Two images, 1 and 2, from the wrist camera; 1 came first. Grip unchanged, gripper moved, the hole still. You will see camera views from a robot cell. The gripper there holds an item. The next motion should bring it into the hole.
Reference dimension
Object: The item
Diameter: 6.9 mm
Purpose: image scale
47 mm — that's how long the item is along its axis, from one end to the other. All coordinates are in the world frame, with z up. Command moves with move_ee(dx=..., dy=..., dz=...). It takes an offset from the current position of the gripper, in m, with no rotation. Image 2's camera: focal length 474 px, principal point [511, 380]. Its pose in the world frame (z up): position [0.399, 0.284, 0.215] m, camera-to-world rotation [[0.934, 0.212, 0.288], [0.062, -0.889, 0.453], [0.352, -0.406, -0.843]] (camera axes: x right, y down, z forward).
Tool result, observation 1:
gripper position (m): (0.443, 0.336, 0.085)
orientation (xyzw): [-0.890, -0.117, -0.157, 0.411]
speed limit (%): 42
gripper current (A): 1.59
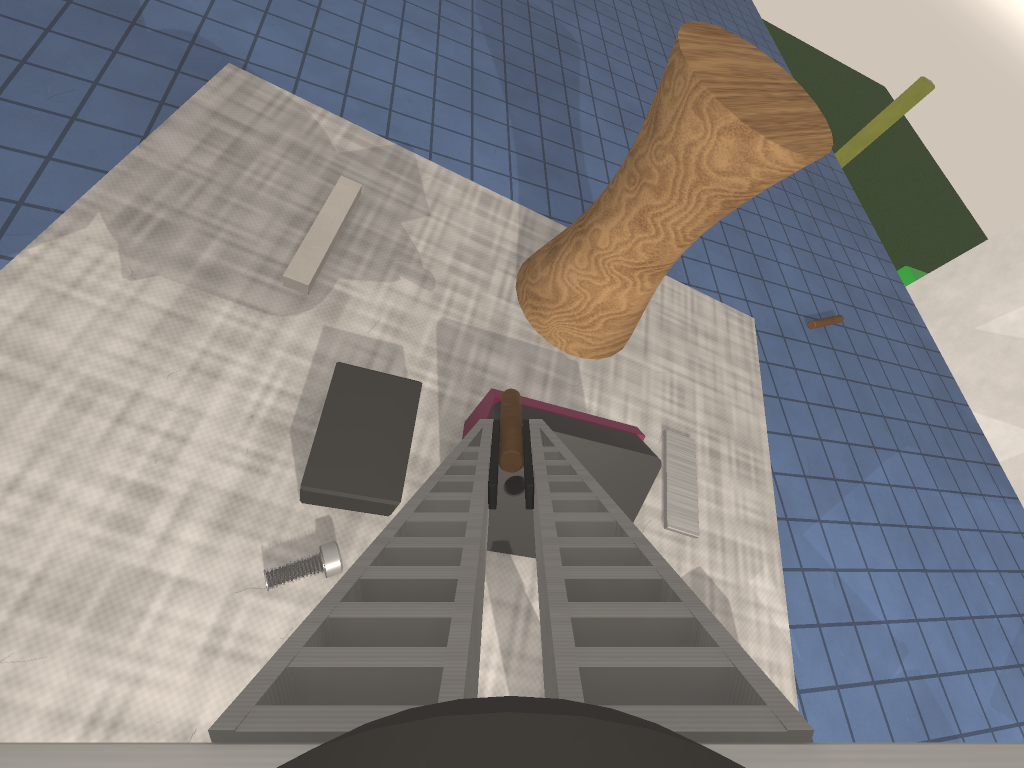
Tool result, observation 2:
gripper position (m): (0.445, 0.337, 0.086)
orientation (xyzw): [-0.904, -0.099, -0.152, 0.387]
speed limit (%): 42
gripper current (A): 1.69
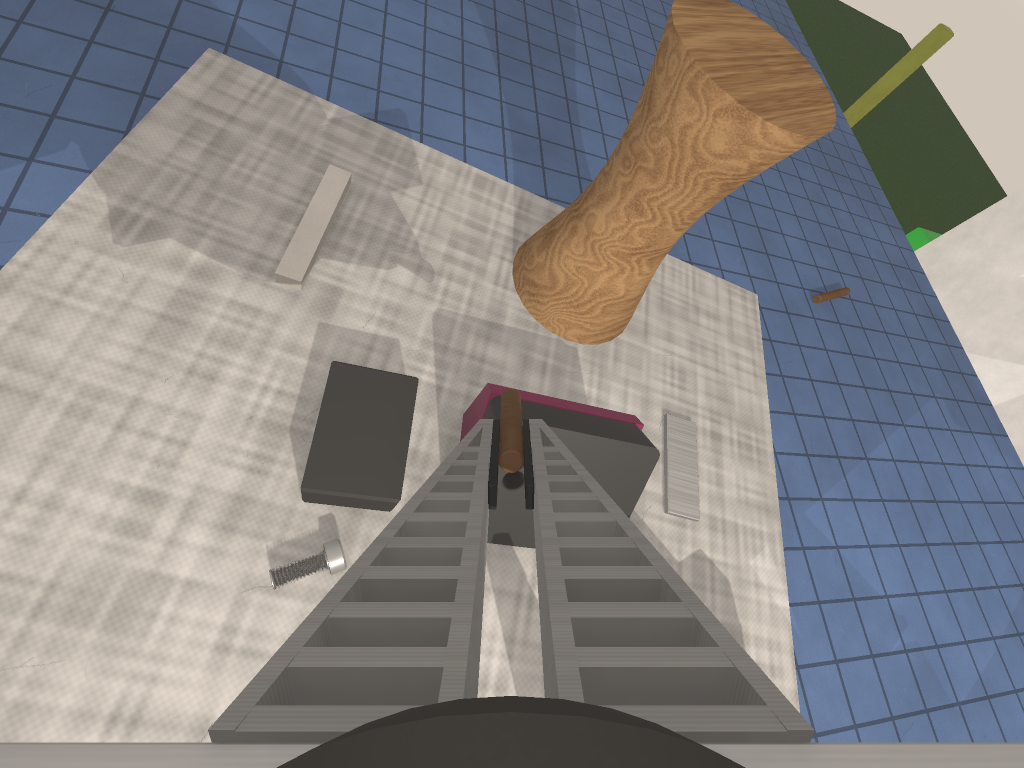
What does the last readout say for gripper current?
1.69 A
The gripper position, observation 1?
(0.443, 0.336, 0.085)
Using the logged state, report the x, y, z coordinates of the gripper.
(0.445, 0.337, 0.086)
